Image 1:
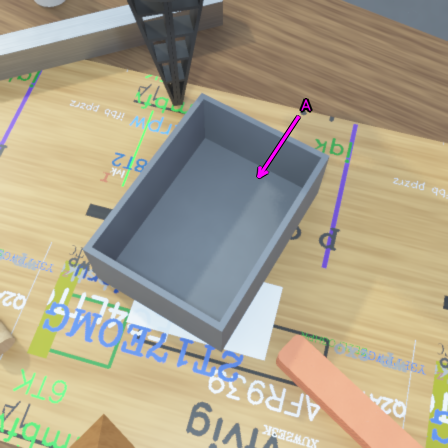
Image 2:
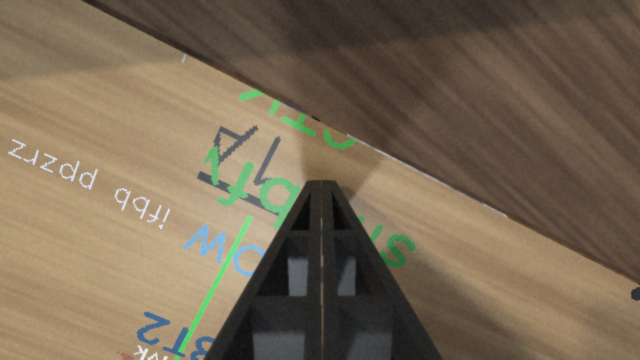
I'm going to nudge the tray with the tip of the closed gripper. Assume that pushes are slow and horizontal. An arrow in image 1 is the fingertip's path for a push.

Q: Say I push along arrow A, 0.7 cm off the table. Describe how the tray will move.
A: It slides along with almost no turn.
